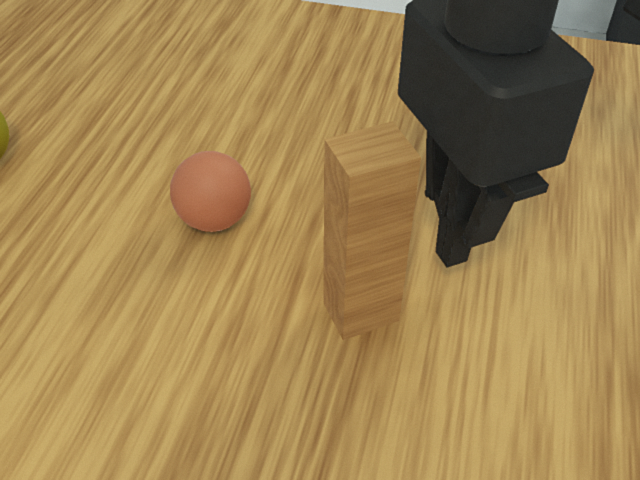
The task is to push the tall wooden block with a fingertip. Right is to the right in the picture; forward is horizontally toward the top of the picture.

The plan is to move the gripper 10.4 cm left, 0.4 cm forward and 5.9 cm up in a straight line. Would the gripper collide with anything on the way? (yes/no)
yes
